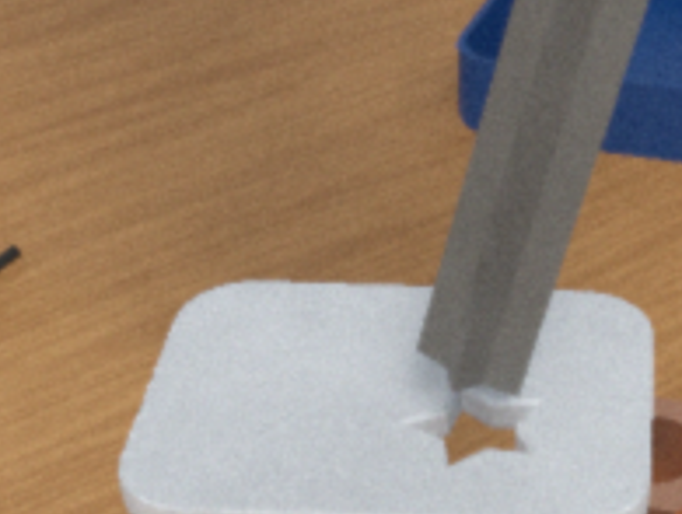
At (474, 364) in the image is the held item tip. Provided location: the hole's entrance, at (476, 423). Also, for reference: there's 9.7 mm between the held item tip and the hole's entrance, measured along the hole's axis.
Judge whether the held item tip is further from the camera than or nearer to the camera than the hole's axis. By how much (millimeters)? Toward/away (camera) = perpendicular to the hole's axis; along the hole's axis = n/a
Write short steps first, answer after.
Bottom at (474, 364), hole at (476, 423)
Gap along the axis ≈ 9.7 mm
Pushed straight in, it lands at (475, 415)
Its miss has a component of 8.1 px further from the camera
Scale that way ≈ 3.75 px/mm
Offset = 8.1 / 3.75 = 2.2 mm
Answer: Further, 2.2 mm

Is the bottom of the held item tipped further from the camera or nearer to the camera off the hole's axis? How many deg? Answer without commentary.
Further, 1 deg

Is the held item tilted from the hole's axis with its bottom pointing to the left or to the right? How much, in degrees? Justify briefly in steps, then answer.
Bottom at (474, 364)
50 mm back along its center line: (560, 82)
If it were straight, that would be at (467, 69)
The difference has a component of 93.1 px to the right
At about 7.15 px/mm, that's 93.1 / 7.15 = 13.0 mm
Its upper end leans asin(13.0 / 50) = 15° that way, so its bottom points to the left
Answer: Left, 15 deg
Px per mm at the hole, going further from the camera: 3.8
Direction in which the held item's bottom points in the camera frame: [-0.26, 0.79, 0.56]
